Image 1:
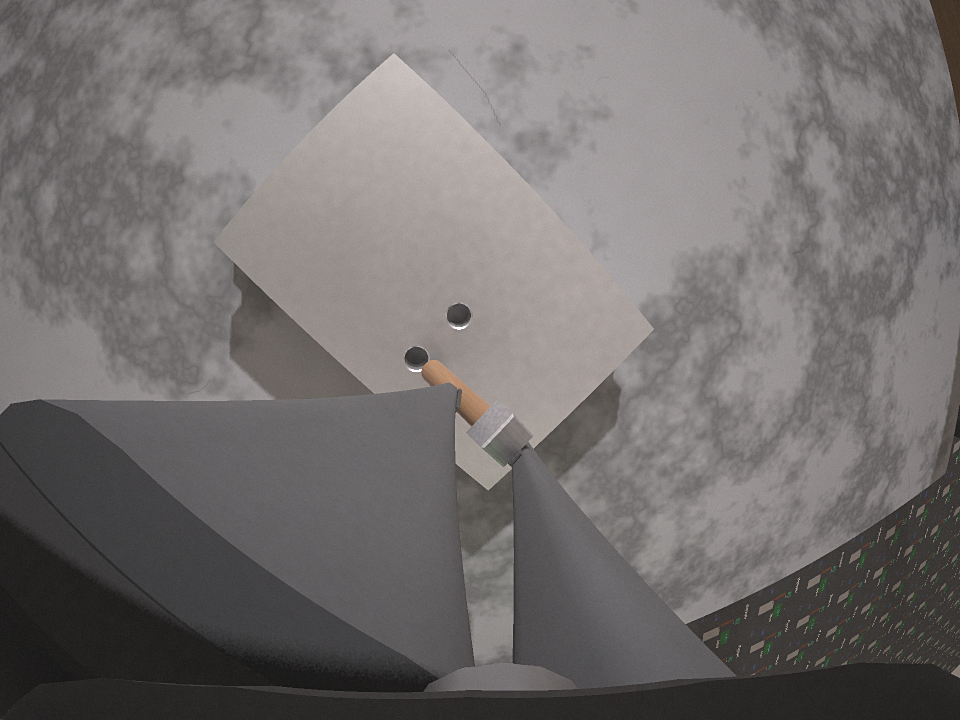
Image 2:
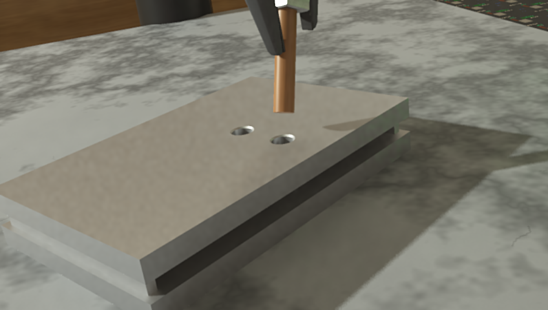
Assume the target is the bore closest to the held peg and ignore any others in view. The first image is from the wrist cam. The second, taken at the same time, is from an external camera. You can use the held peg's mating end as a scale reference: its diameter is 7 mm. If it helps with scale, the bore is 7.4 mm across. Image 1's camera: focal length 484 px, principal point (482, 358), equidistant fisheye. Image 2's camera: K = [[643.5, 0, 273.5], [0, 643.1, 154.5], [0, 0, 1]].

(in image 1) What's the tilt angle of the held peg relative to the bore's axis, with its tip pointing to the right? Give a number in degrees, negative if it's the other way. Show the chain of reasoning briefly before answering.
Tip at (432, 370)
30 mm back along its center line: (483, 418)
If it were straight, that would be at (436, 405)
The difference has a component of 47.9 px to the right
At about 4.11 px/mm, that's 47.9 / 4.11 = 11.7 mm
Its rear end leans asin(11.7 / 30) = 23° that way, so its tip points to the left
=> -23
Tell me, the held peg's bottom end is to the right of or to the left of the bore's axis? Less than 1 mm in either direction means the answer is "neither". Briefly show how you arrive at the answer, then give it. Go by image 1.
Tip at (432, 370), bore at (416, 358)
Gap along the axis ≈ 7.6 mm
Pushed straight in, it lands at (431, 364)
Its miss has a component of 14.5 px to the right
Scale that way ≈ 3.21 px/mm
Offset = 14.5 / 3.21 = 4.5 mm
=> right
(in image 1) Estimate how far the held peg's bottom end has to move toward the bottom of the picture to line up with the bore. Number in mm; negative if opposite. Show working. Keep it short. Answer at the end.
Tip at (432, 370), bore at (416, 358)
Gap along the axis ≈ 7.6 mm
Pushed straight in, it lands at (431, 364)
Its miss has a component of 5.6 px toward the bottom of the picture
Scale that way ≈ 3.11 px/mm
Offset = 5.6 / 3.11 = 1.8 mm
=> -1.8
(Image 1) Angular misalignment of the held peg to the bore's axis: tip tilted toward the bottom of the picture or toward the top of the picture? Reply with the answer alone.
up
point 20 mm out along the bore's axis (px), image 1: (416, 377)
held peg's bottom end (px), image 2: (283, 112)
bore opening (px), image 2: (282, 139)
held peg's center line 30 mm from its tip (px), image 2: (286, 22)
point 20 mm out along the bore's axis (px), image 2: (274, 81)
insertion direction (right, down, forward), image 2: [0.13, 0.91, 0.39]
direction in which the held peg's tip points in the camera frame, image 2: [-0.03, 1.00, 0.00]
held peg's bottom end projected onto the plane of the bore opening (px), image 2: (286, 133)
